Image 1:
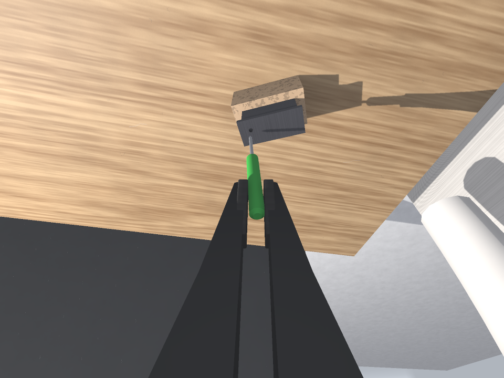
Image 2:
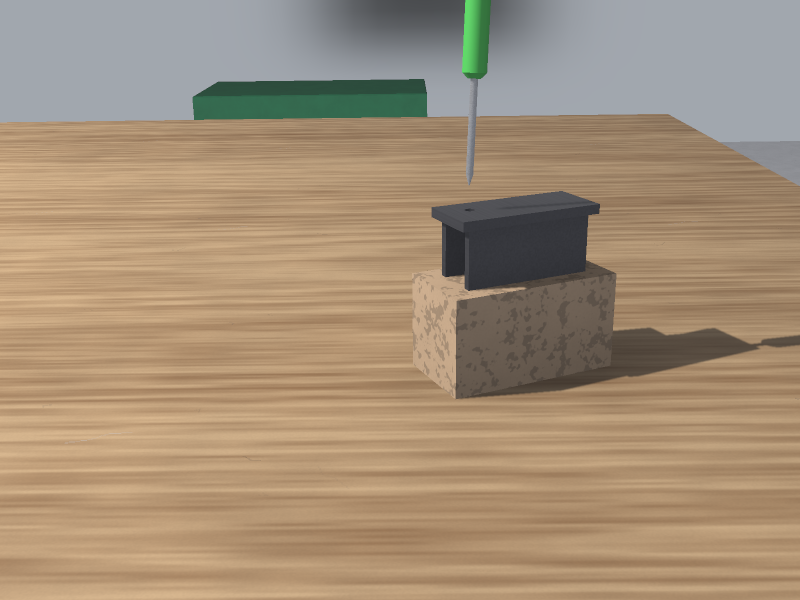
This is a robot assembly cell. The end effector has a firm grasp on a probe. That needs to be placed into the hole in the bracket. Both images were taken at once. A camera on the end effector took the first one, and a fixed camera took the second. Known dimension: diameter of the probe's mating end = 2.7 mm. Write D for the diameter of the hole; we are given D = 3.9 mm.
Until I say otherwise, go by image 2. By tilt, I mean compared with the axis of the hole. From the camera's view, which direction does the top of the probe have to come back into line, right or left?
Left
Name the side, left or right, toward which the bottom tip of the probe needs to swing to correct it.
right
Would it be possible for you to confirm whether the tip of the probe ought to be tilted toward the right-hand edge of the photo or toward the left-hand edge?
It ought to be tilted toward the right-hand edge.
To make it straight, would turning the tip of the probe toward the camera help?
No
